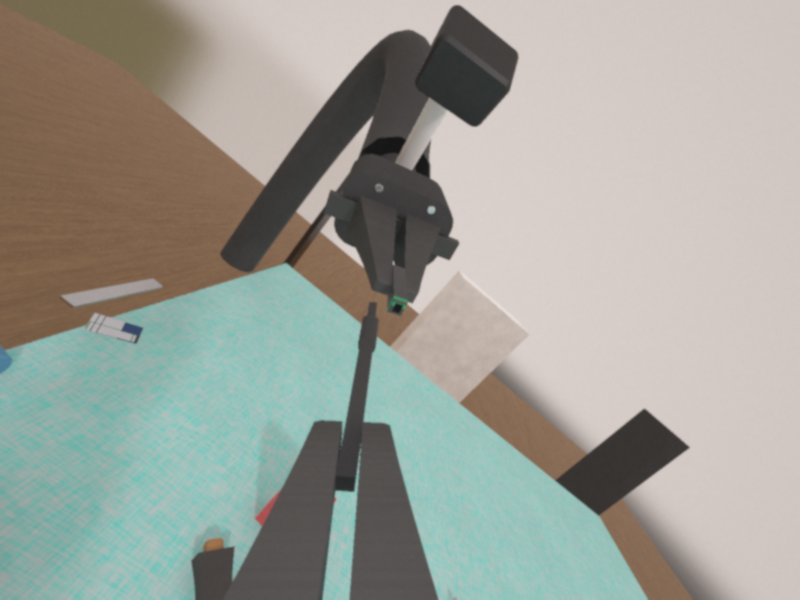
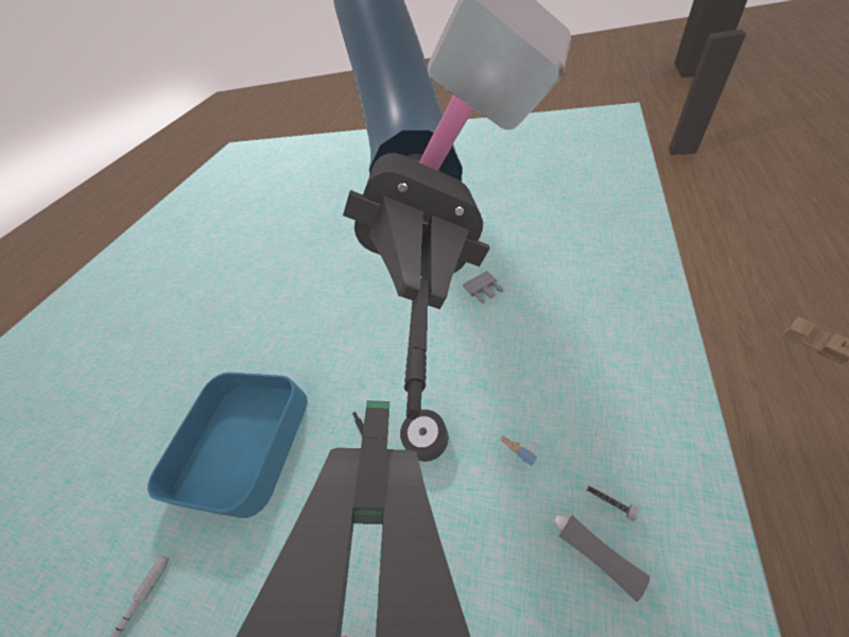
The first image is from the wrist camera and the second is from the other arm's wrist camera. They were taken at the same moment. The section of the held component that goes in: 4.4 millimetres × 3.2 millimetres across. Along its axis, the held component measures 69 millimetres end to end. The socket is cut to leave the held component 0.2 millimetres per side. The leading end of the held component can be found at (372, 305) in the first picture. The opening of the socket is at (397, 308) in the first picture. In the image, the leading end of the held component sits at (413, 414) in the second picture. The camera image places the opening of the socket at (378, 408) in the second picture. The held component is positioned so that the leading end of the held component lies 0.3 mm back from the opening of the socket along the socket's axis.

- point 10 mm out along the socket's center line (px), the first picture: (397, 324)
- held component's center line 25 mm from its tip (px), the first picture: (366, 349)
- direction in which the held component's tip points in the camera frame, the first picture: [0.02, -0.58, 0.82]
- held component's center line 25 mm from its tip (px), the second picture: (416, 354)
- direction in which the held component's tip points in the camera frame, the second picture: [-0.02, 0.59, -0.81]
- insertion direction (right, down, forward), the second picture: [0.04, 0.59, -0.80]
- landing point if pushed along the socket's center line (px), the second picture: (413, 415)
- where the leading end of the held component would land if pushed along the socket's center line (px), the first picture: (373, 305)
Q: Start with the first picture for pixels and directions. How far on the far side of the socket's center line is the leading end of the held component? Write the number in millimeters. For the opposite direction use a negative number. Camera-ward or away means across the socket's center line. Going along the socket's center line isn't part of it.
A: -1.3
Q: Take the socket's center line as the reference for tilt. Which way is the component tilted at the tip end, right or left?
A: Right
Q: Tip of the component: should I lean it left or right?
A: Left.
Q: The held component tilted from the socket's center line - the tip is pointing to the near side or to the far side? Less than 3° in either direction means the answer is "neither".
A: neither
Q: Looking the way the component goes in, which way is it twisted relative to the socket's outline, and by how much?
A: Counterclockwise, 16°
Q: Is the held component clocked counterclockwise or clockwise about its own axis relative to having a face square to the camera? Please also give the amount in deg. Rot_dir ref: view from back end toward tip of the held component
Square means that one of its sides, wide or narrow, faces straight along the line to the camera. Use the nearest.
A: Hard to tell from this view: probably between 17° clockwise and 12° counterclockwise. I'd look again from closer, or from another side.
